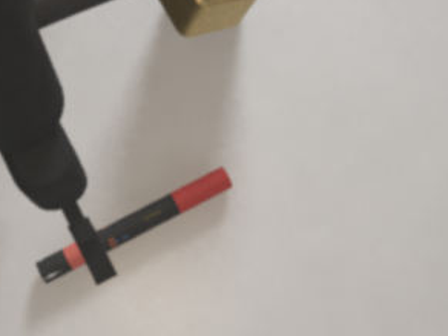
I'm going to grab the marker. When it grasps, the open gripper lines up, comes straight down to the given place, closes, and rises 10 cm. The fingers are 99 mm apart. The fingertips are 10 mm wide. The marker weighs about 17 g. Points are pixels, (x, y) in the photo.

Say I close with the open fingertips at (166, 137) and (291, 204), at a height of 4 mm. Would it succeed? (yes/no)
no
